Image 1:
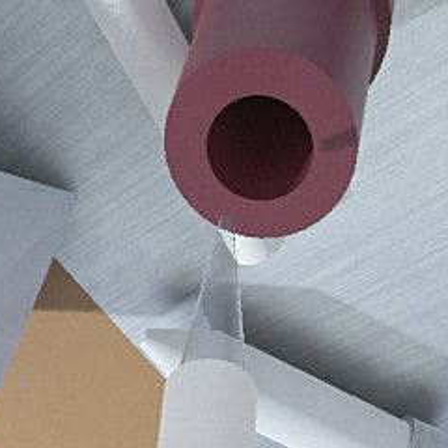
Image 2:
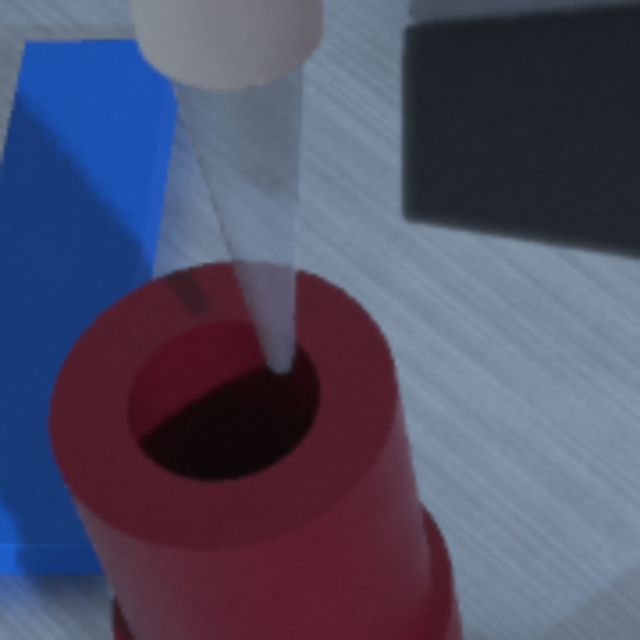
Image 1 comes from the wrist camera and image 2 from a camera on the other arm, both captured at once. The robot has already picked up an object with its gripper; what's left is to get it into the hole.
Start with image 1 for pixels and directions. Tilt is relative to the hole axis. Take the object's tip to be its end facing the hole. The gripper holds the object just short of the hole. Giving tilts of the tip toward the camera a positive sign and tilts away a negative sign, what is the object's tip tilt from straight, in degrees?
+2°
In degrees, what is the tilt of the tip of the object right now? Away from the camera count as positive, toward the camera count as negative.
-2°
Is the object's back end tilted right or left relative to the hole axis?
right
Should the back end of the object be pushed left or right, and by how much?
Left, 6°
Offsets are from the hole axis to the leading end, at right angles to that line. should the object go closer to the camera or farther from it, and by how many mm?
closer to the camera, 6.2 mm
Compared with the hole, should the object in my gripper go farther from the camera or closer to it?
It should go closer to the camera.
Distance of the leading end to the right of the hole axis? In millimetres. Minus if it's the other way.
-2.1
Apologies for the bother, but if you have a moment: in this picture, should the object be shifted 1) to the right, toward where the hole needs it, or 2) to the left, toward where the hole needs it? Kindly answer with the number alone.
1
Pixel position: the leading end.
(226, 219)
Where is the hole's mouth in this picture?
(259, 150)
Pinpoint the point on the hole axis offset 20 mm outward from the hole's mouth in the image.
(238, 234)
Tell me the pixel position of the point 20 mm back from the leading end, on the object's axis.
(217, 315)
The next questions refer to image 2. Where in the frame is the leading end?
(279, 363)
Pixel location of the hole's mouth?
(224, 399)
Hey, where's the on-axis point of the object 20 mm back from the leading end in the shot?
(253, 182)
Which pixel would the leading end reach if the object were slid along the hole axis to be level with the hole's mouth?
(295, 423)
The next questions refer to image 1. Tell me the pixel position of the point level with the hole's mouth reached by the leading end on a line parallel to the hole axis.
(235, 184)
